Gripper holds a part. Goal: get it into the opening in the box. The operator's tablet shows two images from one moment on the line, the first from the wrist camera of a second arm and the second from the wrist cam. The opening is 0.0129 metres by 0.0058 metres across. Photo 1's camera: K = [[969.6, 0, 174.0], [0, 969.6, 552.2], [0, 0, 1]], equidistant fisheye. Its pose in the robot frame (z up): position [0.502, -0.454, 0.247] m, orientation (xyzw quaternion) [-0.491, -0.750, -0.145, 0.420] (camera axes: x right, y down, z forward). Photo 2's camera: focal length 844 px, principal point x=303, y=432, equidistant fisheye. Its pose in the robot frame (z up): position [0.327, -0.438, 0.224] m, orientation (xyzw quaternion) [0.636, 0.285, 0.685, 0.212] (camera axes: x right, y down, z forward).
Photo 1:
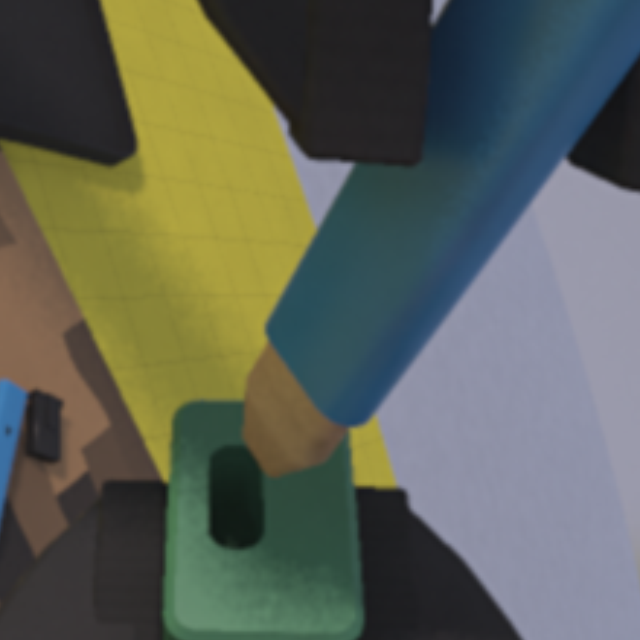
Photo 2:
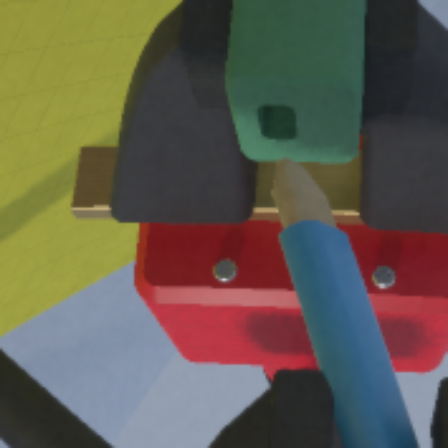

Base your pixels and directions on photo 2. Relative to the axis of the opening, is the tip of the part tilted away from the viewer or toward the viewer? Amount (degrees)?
away, 8°
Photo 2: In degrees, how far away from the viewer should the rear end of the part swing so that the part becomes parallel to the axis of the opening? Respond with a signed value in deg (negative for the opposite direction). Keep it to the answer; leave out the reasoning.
8
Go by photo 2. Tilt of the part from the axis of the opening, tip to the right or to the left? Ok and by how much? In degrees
left, 19°
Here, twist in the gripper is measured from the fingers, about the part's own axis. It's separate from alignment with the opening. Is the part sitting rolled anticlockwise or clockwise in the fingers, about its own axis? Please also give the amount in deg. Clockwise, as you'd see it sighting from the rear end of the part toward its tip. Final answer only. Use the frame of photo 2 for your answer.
anticlockwise, 31°
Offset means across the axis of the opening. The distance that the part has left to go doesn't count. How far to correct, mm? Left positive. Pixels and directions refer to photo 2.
2 mm
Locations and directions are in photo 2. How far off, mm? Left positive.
-2 mm
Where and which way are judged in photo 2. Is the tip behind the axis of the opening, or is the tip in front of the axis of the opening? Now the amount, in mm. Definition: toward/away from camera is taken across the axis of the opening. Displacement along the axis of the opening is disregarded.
0 mm
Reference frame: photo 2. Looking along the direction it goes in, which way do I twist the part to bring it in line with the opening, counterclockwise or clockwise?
Twist it 30° clockwise.
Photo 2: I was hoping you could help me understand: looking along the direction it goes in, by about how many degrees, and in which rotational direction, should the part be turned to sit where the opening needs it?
30° clockwise
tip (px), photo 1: x=262, y=454
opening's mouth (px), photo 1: x=236, y=495
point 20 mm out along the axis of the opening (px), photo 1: x=246, y=370
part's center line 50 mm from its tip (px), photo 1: x=547, y=12
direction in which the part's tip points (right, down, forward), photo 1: [-0.33, 0.54, 0.77]
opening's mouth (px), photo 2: x=277, y=123
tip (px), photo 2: x=289, y=165
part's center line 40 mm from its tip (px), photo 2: x=371, y=413
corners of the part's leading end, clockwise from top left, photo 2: x=273, y=163, x=285, y=156, x=305, y=166, x=294, y=173
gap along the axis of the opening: 7 mm
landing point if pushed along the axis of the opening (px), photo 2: x=292, y=122
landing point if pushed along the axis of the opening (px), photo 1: x=257, y=494
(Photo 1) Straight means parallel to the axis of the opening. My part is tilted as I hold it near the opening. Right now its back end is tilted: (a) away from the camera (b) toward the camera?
a
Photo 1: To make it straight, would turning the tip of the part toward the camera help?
No
